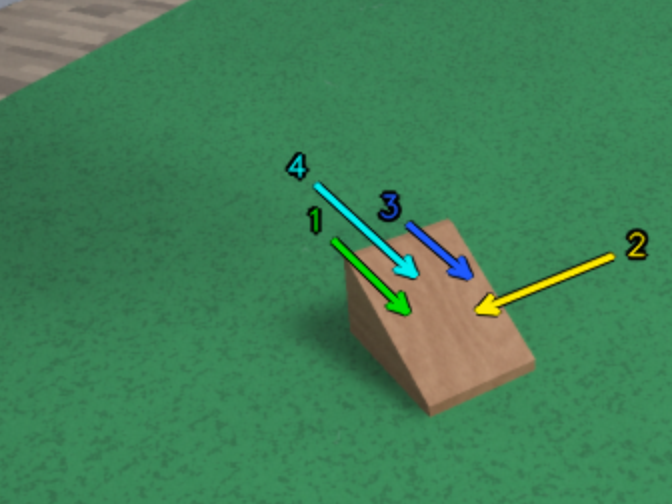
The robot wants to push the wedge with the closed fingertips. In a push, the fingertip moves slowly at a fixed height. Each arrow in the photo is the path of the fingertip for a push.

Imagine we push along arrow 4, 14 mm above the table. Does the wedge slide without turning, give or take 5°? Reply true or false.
true
